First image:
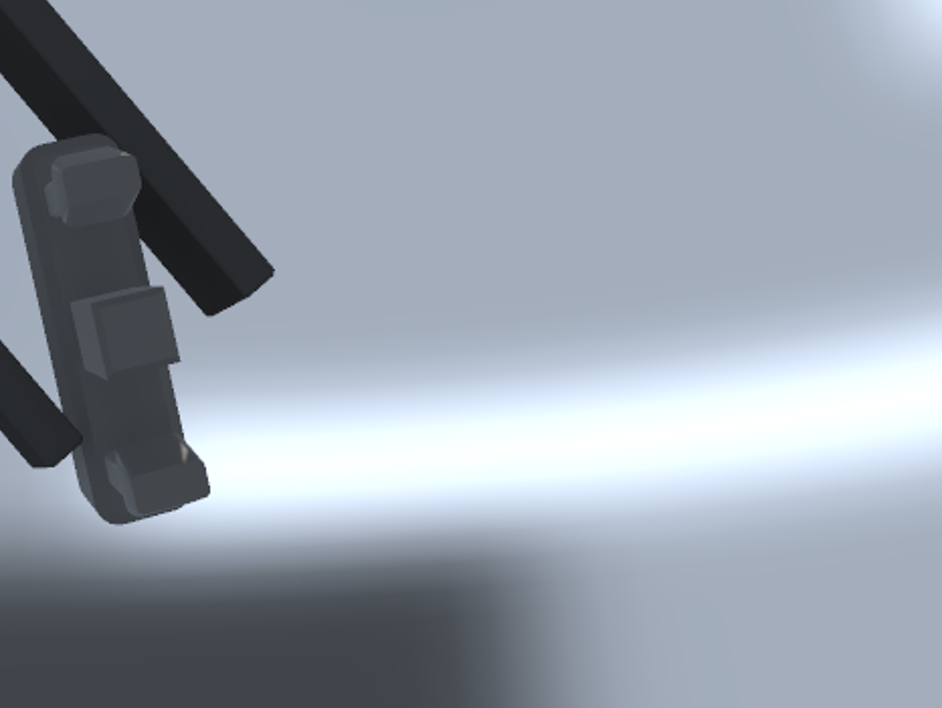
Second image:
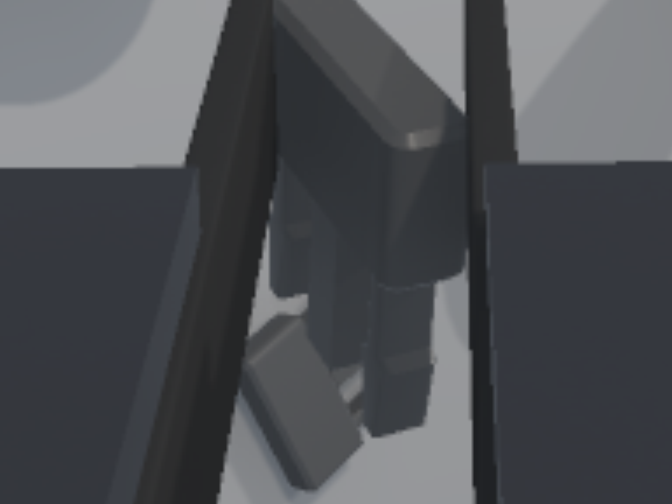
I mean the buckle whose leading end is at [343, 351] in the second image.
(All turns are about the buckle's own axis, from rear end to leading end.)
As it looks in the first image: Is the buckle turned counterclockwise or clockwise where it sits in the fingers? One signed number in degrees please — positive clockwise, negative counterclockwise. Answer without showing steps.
27
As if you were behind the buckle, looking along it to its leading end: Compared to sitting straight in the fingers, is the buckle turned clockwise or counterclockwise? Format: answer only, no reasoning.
Counterclockwise
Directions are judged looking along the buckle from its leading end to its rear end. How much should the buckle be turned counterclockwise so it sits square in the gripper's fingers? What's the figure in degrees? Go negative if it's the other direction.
27
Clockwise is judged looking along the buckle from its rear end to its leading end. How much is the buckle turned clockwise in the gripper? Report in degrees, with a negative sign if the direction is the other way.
-27
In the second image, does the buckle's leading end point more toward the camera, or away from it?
Away
